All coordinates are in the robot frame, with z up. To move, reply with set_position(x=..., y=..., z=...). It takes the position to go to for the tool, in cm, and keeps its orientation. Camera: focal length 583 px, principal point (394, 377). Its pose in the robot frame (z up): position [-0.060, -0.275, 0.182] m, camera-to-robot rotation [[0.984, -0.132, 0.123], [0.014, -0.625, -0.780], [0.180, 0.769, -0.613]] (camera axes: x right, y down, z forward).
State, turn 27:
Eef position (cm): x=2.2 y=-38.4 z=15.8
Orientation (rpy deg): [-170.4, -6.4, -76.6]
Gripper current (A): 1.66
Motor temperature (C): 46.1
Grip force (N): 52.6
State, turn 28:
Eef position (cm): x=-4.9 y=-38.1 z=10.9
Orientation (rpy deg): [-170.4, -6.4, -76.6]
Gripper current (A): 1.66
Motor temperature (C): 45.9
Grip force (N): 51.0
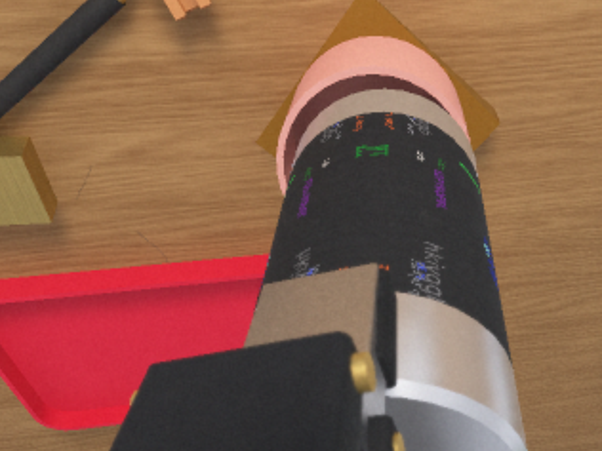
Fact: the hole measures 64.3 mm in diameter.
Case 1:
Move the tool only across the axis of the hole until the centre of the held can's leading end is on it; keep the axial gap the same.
set_position(x=-5.3, y=-38.2, z=10.8)

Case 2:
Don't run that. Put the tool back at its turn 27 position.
set_position(x=2.2, y=-38.4, z=15.8)

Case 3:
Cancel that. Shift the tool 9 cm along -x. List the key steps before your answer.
Now at x=-4.9 y=-38.1 z=10.9
Move by x=-9.0 y=0.0 z=0.0
x: -4.9 - 9.0 = -13.9
y: -38.1 + 0.0 = -38.1
z: 10.9 + 0.0 = 10.9
Final answer: set_position(x=-13.9, y=-38.1, z=10.9)
